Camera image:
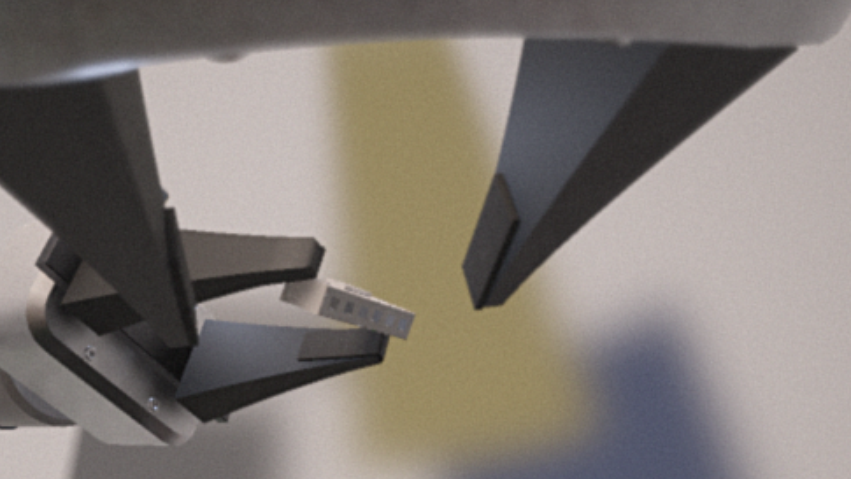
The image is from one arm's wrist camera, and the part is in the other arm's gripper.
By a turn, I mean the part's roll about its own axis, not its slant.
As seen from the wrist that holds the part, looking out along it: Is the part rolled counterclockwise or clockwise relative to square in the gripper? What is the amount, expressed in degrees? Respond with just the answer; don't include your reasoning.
25.2° clockwise
